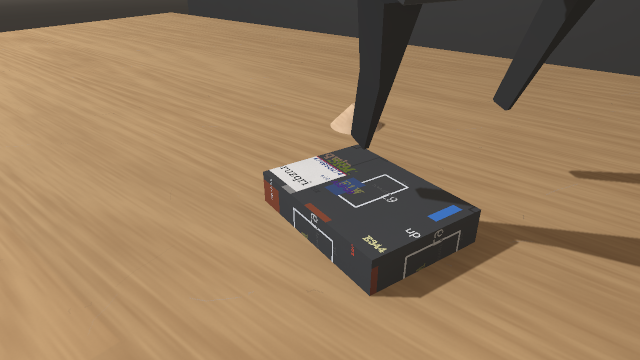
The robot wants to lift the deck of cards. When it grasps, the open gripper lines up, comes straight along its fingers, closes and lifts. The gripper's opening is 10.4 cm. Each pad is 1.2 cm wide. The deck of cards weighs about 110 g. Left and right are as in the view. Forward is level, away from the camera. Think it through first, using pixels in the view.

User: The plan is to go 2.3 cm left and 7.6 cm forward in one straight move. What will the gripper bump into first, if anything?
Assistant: Path of the gripper's tip: (437, 122) to (379, 84)
Height above the table: 4.8 cm to 4.8 cm
Nothing is in the way.
Answer: Nothing
